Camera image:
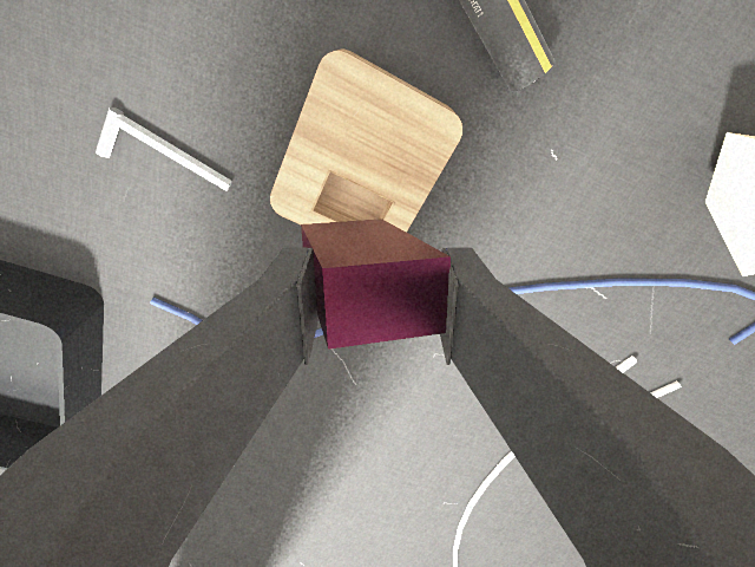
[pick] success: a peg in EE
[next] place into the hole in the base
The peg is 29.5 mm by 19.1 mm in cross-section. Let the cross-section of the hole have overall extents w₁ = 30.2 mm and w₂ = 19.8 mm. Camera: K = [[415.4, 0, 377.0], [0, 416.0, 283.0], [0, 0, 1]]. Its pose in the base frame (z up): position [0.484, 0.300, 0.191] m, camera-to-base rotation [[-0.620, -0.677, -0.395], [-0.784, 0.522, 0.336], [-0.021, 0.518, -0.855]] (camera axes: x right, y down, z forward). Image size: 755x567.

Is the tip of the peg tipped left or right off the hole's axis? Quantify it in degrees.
Left, 12 degrees

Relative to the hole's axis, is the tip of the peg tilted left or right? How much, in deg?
Left, 12 degrees

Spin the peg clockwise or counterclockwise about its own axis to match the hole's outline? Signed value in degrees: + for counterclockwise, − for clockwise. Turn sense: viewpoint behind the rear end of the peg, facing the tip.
-26

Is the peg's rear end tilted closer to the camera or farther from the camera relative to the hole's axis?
Closer

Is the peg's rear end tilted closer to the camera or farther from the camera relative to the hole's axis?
Closer

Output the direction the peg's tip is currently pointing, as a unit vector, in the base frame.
[-0.02, 0.36, -0.93]

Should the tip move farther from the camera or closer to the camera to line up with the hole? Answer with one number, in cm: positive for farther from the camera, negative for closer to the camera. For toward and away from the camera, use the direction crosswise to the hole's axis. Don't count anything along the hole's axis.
-0.10

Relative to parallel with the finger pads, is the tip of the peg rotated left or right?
Left

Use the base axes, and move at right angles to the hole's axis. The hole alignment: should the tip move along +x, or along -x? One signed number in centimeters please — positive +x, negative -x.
+0.04

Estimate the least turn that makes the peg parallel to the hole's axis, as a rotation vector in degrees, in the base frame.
[-21, -1, 0]

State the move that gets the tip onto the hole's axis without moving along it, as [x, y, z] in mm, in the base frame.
[0.4, -0.9, 0.0]

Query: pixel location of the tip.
[343, 247]

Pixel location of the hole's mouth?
[352, 207]

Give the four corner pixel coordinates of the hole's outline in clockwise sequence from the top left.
[329, 172], [393, 203], [373, 239], [312, 211]

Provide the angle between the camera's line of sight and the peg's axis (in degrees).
15 degrees

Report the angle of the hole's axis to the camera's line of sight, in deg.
21 degrees

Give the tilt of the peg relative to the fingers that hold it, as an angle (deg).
18 degrees

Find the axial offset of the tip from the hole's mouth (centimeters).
3.80 cm

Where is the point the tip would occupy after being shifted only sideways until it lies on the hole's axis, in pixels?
[344, 245]

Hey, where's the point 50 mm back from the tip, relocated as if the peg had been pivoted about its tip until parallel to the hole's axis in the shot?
[326, 332]

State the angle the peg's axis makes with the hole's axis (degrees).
21 degrees
